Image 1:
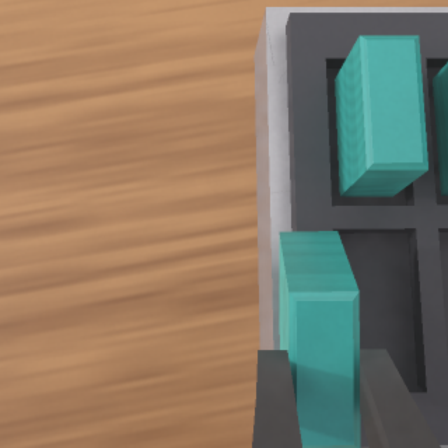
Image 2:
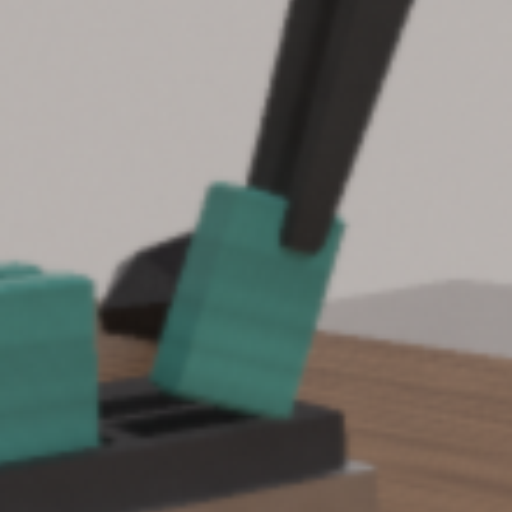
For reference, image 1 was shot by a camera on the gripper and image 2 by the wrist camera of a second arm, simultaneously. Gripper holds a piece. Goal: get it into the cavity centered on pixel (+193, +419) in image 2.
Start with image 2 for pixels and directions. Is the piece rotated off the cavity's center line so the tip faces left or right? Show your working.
Tip at (218, 404)
20 mm back along its center line: (260, 263)
If it were straight, that would be at (214, 259)
The difference has a component of 46.1 px right
At about 7.36 px/mm, that's 46.1 / 7.36 = 6.3 mm
Its tail end leans asin(6.3 / 20) = 18° that way, so its tip points left
=> left
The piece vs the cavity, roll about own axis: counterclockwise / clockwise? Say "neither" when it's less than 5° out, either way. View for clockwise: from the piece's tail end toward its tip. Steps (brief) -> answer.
Across its tip, its midline runs from (166, 392) to (268, 415)
Matched to the cavity, that would run from (166, 392) to (268, 415)
So it's rolled about 0°
=> neither
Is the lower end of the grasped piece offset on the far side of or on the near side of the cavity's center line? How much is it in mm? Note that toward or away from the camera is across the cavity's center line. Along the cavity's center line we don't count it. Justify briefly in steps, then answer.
Tip at (218, 404), cavity at (193, 419)
Gap along the axis ≈ 3.9 mm
Pushed straight in, it lands at (218, 432)
Its miss has a component of 14.9 px to the near side
Scale that way ≈ 1.47 px/mm
Offset = 14.9 / 1.47 = 10.1 mm
=> near side, 10.1 mm
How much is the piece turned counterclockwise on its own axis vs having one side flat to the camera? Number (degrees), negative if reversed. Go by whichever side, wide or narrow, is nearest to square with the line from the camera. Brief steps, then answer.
Across its tip, its midline runs from (166, 392) to (268, 415)
Square to the camera, that would run from (159, 388) to (276, 419)
So it's rolled about 31° counterclockwise
=> 31
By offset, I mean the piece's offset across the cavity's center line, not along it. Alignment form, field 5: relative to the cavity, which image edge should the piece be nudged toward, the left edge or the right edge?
Left edge
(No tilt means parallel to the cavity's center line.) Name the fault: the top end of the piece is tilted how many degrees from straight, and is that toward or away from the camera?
7 degrees away from the camera
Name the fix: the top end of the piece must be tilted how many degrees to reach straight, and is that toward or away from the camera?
7 degrees toward the camera
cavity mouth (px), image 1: (378, 309)
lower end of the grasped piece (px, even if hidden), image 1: (308, 295)
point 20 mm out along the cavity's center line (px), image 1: (403, 303)
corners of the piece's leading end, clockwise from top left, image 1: (284, 236), (331, 235), (332, 354), (285, 354)
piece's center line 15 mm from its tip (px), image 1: (316, 331)
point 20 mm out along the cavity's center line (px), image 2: (190, 278)
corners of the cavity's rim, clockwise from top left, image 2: (101, 424), (241, 401), (284, 413), (142, 438)
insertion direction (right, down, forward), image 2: [0.02, 1.00, 0.03]
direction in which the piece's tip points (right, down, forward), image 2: [-0.26, 0.95, -0.16]
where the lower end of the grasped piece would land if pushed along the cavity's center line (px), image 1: (305, 296)
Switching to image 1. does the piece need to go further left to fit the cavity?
no
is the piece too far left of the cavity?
yes
